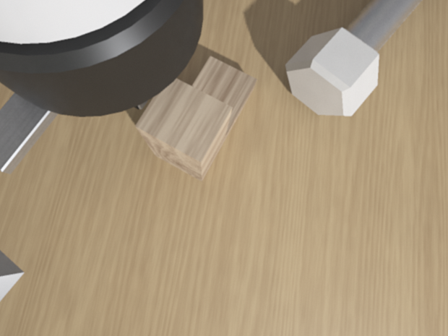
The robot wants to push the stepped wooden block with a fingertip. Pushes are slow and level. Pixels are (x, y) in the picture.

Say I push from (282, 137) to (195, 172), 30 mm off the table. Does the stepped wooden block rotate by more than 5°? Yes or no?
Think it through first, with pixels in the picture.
In the picture, it goes mostly left.
The center of mass is at (195, 125).
The push's line passes below the center of mass.
Pushing left, below the center of mass, turns it clockwise.
Answer: Yes
